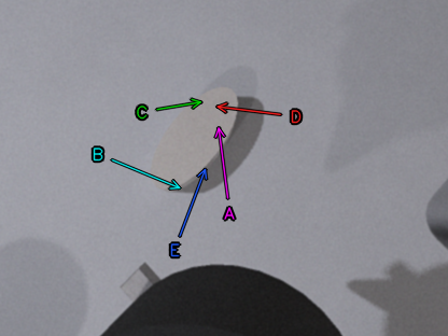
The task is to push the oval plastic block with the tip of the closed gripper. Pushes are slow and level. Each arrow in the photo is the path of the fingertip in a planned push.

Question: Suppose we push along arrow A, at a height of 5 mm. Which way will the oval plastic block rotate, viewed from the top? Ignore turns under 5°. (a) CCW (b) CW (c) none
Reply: a
